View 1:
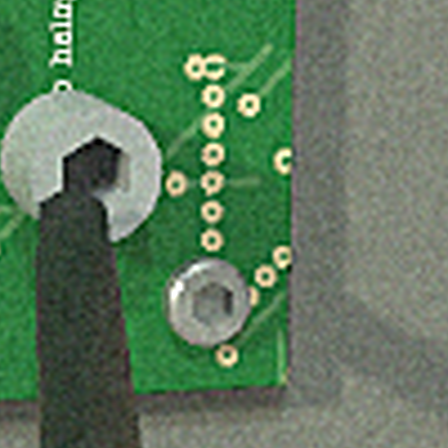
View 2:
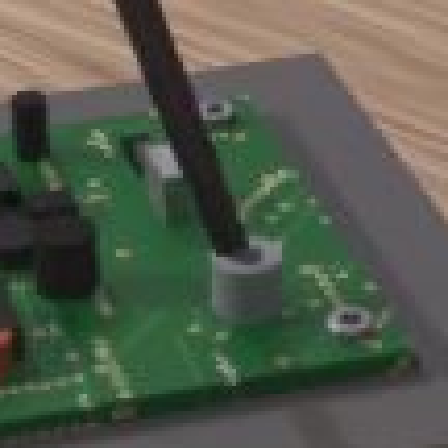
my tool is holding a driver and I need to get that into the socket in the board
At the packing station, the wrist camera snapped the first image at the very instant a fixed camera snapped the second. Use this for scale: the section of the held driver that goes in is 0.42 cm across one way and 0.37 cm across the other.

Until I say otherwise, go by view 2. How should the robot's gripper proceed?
Swing the driver's rear end 16° to the right and 5° further from the camera, pivoting on its tip. Shift the driver 1.6 mm to the right and 2.5 mm further from the camera. Then push it straight in.
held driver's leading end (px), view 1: [71, 221]
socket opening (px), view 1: [97, 176]
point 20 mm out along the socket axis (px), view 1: [219, 248]
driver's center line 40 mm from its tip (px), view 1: [87, 407]
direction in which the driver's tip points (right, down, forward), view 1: [0.02, -0.04, 1.00]
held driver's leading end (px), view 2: [231, 248]
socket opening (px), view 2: [246, 255]
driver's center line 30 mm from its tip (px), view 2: [140, 12]
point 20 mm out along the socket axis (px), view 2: [240, 86]
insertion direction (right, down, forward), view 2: [0.05, 0.91, 0.41]
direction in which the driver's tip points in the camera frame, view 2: [0.33, 0.83, 0.45]
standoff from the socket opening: 2.4 mm
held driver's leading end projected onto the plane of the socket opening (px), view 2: [232, 267]
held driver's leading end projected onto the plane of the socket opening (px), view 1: [59, 213]
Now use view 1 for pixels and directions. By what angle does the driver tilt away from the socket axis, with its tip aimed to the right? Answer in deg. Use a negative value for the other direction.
+17
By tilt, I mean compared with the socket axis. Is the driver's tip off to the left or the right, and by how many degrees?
The right, 17°
